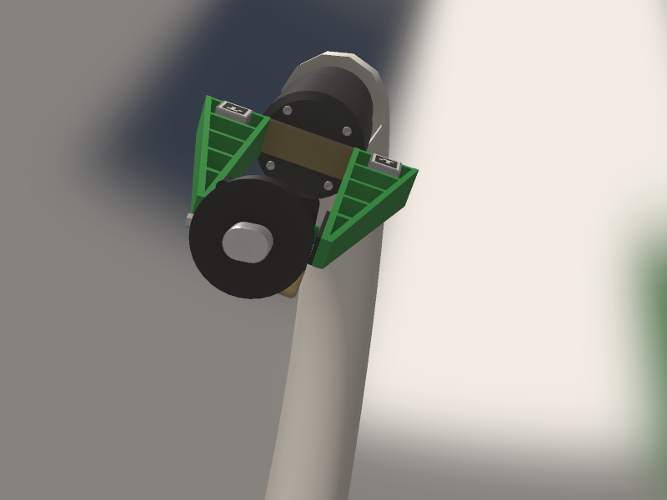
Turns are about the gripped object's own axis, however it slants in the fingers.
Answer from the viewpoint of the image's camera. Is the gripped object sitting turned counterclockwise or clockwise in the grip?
counterclockwise

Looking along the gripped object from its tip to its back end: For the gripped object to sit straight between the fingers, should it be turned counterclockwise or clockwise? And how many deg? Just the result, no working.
7.4 degrees clockwise

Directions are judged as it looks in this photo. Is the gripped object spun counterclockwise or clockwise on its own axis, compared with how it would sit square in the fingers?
counterclockwise

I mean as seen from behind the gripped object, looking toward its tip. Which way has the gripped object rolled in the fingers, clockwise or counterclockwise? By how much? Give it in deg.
7.4 degrees clockwise
